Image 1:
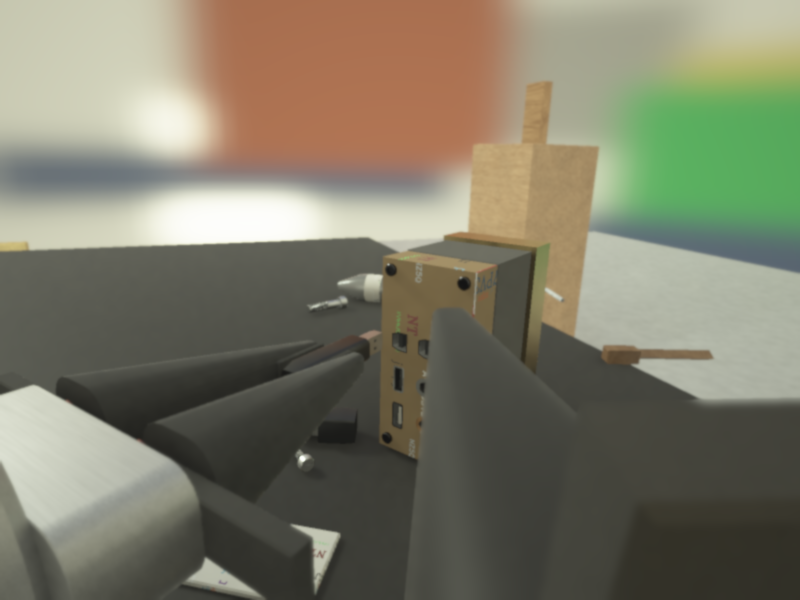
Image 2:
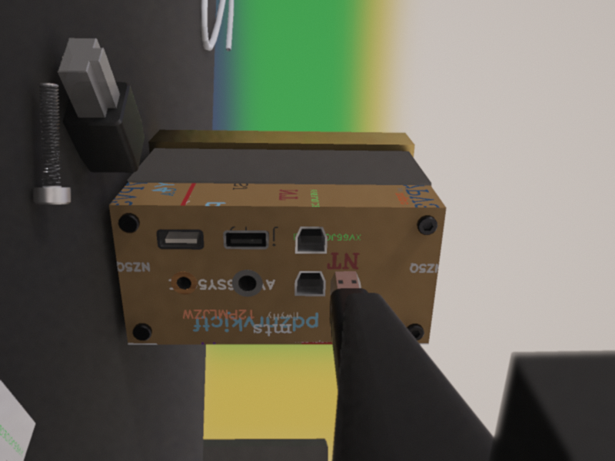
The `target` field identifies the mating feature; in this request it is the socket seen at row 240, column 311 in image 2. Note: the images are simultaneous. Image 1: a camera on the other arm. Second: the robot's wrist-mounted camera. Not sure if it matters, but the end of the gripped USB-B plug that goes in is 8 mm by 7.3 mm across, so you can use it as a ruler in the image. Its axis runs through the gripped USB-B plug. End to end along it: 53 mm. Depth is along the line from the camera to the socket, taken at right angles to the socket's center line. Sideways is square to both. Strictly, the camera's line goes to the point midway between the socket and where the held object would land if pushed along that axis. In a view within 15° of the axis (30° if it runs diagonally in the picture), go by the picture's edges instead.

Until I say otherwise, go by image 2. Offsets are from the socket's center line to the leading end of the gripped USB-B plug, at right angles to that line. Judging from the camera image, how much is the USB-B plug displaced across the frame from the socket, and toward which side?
8.2 mm toward the right
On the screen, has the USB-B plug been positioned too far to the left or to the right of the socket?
It has been positioned too far to the right.
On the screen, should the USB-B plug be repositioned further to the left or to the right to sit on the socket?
It should be repositioned further to the left.
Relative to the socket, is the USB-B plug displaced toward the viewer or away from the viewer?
Away from the viewer
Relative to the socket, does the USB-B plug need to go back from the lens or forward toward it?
Forward toward the lens, 3.6 mm.
